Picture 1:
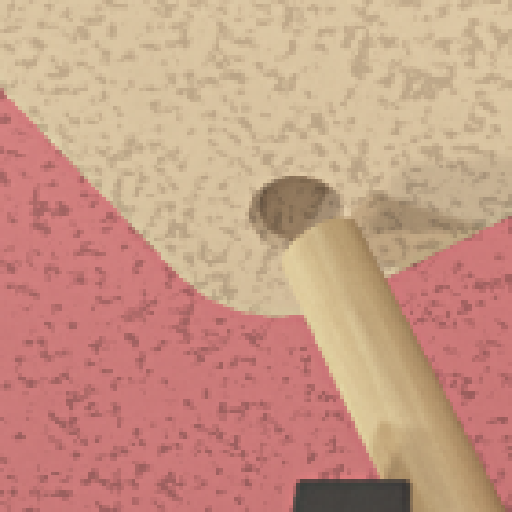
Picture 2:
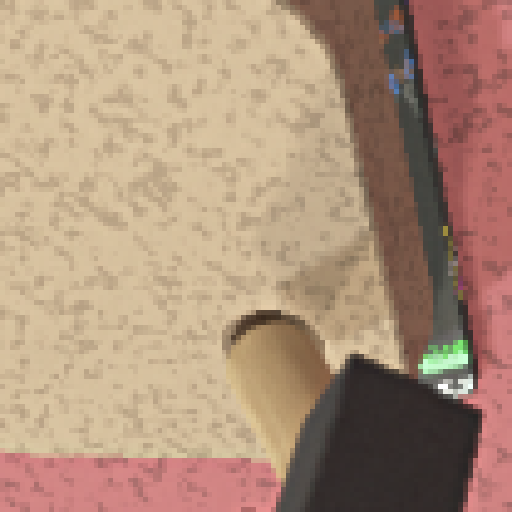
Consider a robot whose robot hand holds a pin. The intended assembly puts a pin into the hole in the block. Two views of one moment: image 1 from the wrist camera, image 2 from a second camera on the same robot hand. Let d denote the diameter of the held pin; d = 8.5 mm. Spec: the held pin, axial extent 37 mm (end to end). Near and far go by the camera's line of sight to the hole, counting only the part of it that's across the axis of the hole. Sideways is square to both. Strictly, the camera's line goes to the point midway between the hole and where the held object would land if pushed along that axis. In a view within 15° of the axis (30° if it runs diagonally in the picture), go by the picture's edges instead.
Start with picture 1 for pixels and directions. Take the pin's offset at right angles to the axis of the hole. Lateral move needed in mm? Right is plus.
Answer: -2.5 mm
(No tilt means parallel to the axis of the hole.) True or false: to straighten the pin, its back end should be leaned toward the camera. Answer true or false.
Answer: true
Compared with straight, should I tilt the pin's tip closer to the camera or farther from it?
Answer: Farther from the camera.
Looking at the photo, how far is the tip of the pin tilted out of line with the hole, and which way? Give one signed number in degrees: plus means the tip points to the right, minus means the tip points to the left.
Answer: -32.5°
